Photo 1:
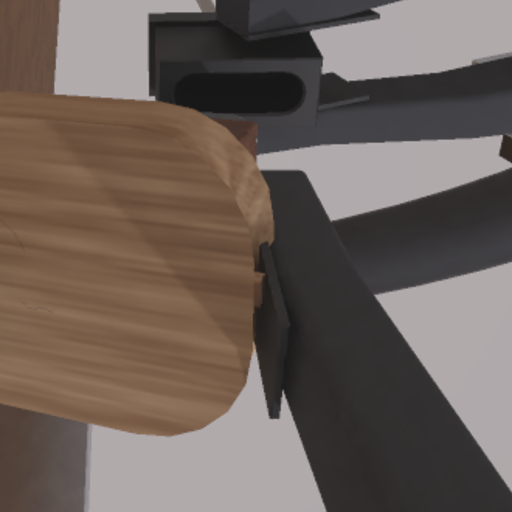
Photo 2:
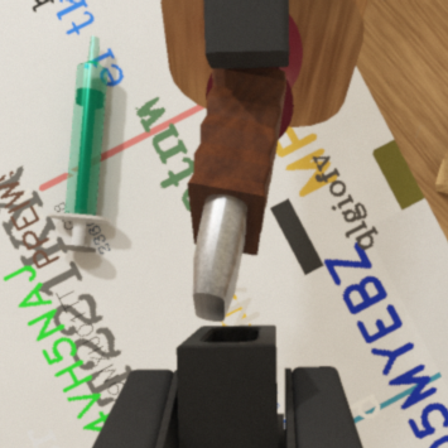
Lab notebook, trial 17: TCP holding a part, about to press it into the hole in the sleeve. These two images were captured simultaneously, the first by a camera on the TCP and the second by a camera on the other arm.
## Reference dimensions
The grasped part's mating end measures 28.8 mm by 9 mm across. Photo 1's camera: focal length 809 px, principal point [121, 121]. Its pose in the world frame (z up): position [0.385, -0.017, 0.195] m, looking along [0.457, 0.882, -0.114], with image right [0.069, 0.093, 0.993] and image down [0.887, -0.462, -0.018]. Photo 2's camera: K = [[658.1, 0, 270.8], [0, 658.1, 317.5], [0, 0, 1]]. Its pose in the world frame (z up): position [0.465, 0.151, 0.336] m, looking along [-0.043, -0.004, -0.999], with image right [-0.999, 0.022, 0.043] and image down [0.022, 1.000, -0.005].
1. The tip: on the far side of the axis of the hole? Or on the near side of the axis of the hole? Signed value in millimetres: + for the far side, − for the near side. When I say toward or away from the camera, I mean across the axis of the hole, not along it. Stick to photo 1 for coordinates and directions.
3

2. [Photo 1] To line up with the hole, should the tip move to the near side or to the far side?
Near side

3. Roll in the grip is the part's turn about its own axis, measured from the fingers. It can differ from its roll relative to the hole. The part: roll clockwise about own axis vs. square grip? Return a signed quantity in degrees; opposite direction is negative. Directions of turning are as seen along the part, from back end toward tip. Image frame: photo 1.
-1

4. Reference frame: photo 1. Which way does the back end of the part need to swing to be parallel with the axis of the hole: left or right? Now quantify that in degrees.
17 deg right

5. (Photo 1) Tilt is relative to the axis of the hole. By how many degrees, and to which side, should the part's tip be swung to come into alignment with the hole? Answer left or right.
17 degrees, left

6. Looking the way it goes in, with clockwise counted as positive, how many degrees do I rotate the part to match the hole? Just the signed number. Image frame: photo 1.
+3

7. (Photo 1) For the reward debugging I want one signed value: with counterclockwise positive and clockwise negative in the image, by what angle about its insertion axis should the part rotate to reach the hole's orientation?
-3°

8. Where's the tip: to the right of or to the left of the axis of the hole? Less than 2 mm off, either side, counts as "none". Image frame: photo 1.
Left

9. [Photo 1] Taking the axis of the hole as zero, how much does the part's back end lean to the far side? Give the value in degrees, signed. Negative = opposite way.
-15

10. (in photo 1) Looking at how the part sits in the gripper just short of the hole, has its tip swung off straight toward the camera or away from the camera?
Its tip has swung 15° away from the camera.
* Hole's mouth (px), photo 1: [238, 94]
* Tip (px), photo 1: [202, 126]
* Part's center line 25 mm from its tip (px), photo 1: [168, 160]
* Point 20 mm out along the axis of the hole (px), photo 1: [250, 135]
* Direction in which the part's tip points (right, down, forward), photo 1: [0.36, -0.27, 0.89]
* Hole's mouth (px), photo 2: [232, 333]
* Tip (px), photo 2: [209, 308]
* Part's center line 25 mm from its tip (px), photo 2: [229, 204]
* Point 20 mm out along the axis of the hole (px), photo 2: [230, 235]
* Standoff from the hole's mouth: 5 mm
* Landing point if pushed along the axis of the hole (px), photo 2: [209, 329]
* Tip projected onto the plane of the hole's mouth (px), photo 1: [200, 116]

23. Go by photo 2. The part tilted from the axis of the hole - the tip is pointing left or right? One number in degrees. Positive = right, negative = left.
-12

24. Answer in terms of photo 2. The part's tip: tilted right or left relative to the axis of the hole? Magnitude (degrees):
12 deg left
